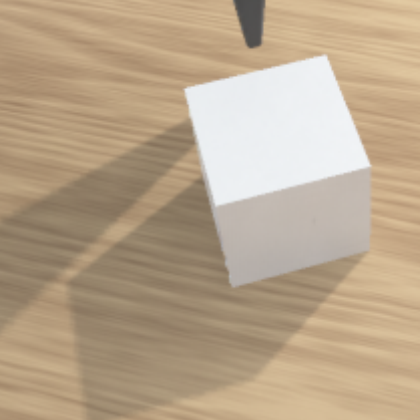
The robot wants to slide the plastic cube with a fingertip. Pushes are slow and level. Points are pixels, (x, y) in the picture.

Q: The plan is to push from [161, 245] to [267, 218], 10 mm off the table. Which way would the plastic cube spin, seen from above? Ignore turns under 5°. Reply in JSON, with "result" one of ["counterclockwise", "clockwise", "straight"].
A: {"result": "counterclockwise"}
